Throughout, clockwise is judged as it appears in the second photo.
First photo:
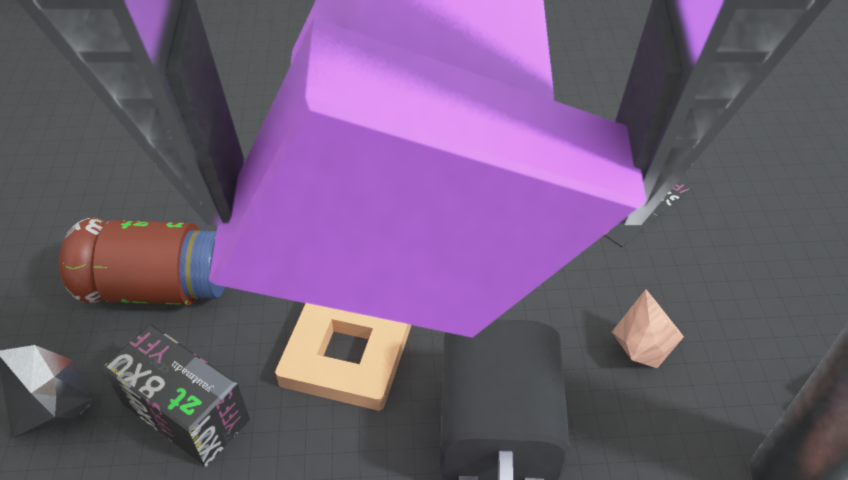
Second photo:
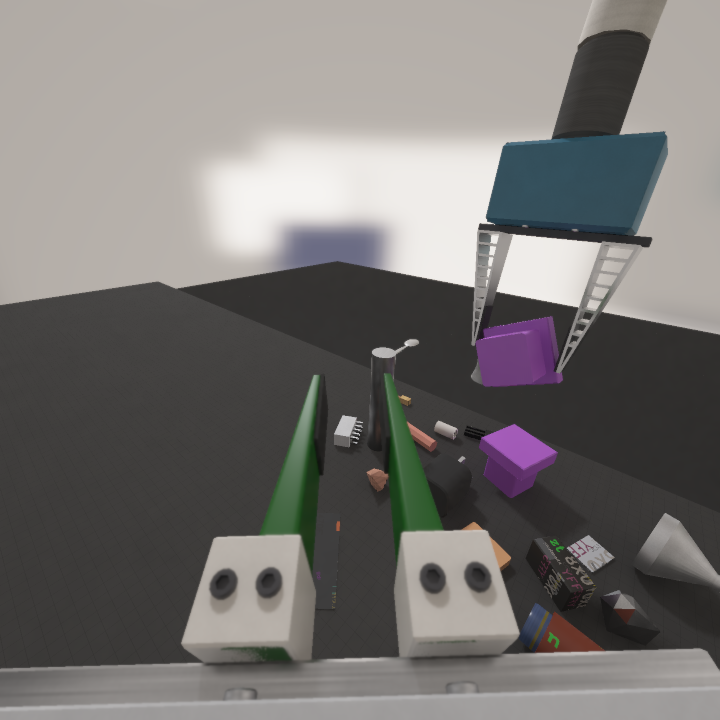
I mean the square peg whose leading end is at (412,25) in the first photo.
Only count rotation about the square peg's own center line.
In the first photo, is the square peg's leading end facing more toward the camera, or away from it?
away
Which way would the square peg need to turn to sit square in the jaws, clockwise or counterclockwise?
clockwise
